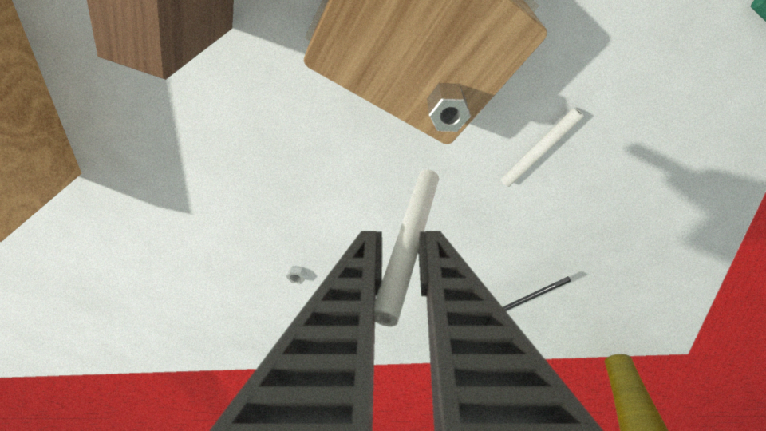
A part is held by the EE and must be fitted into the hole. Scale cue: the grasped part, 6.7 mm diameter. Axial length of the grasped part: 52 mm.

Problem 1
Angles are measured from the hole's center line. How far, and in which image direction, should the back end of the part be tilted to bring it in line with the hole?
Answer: 15.2° to the right

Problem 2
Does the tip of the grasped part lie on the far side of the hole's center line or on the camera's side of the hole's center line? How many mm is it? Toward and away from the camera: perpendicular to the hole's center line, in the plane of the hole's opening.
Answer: camera's side, 3.4 mm

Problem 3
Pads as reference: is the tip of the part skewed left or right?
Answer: right
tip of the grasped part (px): (428, 177)
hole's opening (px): (450, 116)
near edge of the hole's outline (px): (448, 107)
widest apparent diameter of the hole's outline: 20 px
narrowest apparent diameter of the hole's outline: 17 px
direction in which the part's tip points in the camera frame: [0.27, -0.69, 0.67]
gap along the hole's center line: 38.9 mm
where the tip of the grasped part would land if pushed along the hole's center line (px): (422, 113)
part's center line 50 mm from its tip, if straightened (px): (443, 317)
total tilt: 15.4 degrees
